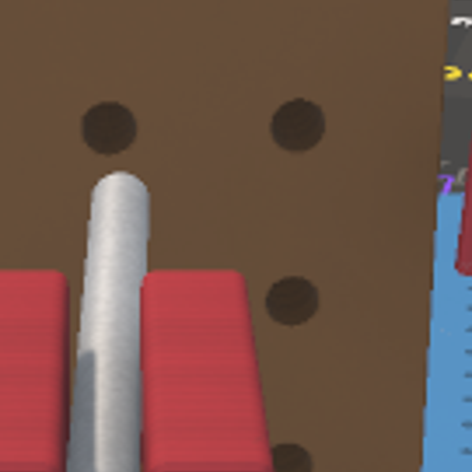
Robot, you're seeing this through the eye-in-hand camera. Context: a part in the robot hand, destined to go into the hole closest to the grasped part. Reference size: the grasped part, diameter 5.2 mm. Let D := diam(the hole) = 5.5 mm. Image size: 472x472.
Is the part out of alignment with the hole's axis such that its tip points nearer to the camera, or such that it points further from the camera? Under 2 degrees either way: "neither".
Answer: neither
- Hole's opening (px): (109, 129)
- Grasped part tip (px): (120, 199)
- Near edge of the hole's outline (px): (105, 103)
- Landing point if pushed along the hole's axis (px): (110, 129)
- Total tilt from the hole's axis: 4.7 degrees
